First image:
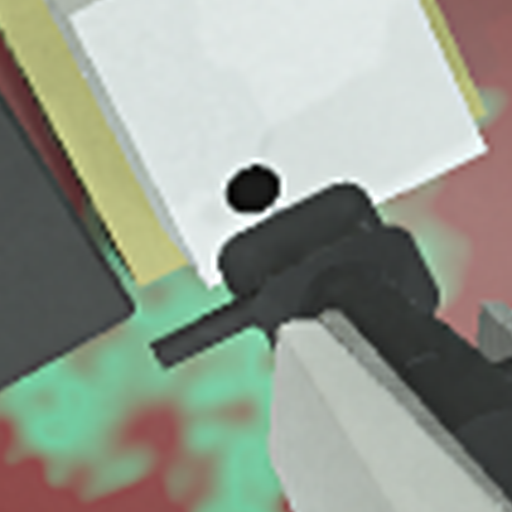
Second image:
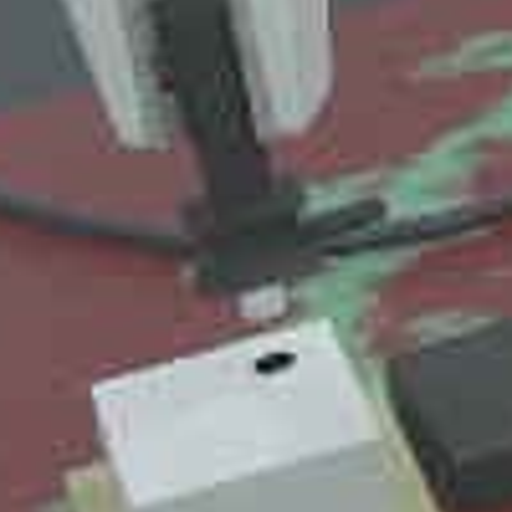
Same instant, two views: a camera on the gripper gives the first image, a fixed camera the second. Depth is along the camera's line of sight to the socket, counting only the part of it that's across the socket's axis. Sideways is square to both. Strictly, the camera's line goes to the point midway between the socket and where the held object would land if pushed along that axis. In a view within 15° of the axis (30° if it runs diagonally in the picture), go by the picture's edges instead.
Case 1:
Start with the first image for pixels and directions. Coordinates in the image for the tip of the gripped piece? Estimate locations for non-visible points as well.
(280, 229)

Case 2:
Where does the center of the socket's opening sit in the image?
(253, 190)

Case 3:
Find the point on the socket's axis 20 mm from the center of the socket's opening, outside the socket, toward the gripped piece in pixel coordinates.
(332, 276)

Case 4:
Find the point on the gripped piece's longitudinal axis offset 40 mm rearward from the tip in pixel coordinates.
(468, 435)

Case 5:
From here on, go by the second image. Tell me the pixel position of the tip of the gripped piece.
(265, 310)

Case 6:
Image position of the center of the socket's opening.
(274, 362)

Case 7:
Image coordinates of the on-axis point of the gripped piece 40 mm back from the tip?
(208, 40)

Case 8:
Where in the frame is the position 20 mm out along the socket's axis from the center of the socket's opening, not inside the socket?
(245, 229)

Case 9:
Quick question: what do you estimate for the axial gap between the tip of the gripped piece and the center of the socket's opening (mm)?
7 mm

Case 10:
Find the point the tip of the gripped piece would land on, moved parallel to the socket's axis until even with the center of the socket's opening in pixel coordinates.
(275, 358)

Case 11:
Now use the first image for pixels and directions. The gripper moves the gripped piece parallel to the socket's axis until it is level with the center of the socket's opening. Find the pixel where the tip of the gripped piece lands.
(253, 200)
